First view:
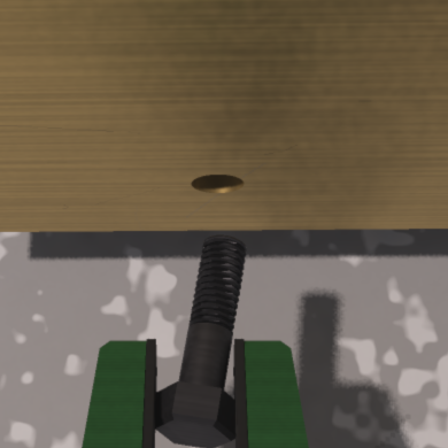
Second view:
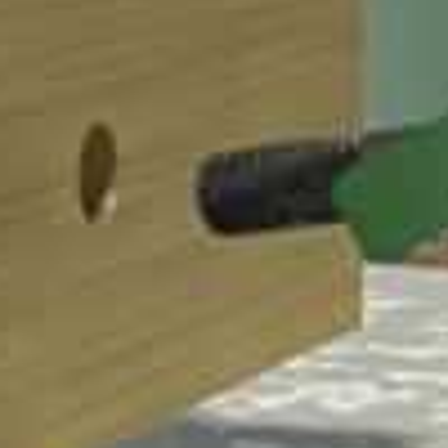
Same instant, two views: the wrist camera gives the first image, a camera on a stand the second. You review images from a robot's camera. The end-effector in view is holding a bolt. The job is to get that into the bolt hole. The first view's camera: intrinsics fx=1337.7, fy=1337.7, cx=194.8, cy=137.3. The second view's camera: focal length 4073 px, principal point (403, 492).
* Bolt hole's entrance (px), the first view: (217, 183)
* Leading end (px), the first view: (225, 245)
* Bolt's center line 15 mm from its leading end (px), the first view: (203, 370)
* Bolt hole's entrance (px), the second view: (98, 174)
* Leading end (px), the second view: (216, 196)
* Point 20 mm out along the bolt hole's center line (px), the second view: (433, 190)
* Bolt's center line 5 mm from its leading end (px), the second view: (292, 185)
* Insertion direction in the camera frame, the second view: [-0.95, -0.07, 0.31]
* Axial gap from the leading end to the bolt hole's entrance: 6.9 mm
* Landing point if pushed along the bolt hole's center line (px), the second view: (104, 190)
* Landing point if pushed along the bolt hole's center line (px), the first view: (224, 187)
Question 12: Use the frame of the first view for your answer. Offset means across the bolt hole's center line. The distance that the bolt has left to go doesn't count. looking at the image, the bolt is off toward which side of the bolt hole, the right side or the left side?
the right side
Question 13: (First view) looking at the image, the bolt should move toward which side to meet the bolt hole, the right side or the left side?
the left side
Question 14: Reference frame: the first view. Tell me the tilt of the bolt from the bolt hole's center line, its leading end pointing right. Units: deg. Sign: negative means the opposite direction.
9.0
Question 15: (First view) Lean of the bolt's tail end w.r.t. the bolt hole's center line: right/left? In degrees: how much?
9.0° left
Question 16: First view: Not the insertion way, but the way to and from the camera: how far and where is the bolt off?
1.0 mm too far from the camera
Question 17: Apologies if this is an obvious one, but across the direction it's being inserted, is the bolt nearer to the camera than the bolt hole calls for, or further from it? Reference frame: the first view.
further
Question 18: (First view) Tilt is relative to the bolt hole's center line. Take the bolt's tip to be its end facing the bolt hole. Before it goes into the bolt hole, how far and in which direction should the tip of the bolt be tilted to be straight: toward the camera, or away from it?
10.4° toward the camera
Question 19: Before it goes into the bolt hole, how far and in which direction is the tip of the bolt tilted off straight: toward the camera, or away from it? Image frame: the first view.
10.4° away from the camera
